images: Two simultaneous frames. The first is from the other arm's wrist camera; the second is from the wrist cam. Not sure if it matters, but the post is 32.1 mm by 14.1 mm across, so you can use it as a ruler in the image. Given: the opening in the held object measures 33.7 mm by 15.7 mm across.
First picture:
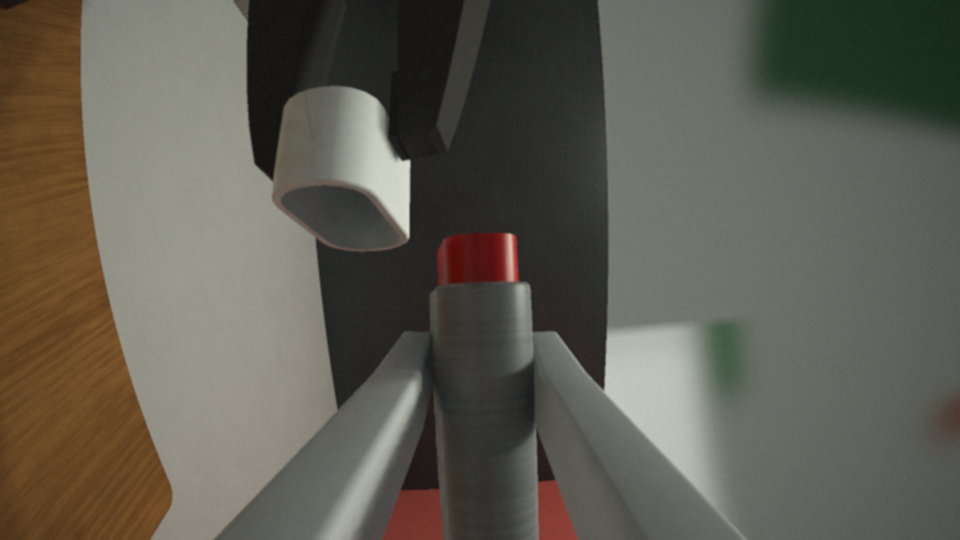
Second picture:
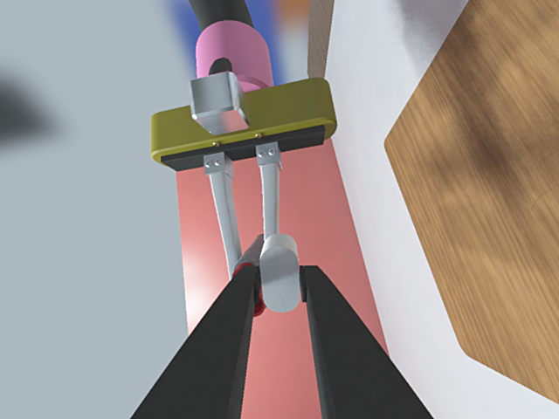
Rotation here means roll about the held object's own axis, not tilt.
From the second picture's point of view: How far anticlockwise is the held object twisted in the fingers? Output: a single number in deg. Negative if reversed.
+3
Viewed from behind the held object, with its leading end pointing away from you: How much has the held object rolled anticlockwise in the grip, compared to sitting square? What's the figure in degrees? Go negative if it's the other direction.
+3
